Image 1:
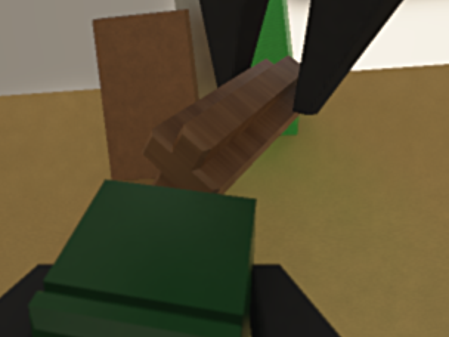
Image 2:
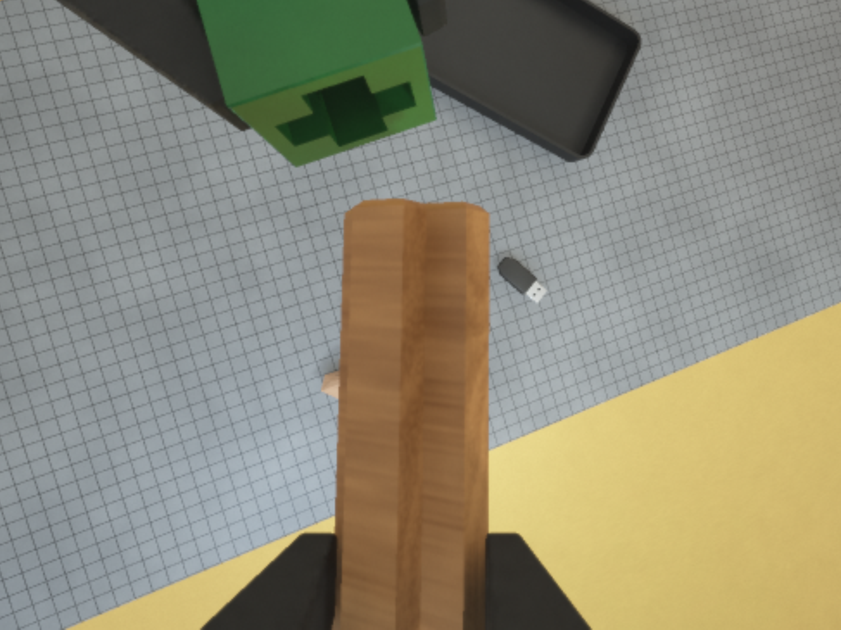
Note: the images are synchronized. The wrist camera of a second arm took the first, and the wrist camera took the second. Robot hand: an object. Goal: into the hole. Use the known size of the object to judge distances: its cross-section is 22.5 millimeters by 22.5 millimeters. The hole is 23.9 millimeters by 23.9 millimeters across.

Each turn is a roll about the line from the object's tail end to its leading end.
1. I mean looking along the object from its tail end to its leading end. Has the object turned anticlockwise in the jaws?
yes
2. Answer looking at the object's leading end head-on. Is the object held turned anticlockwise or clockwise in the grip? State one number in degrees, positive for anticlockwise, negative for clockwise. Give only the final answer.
-25
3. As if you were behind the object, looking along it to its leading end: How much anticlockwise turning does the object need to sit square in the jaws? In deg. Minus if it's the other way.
-25
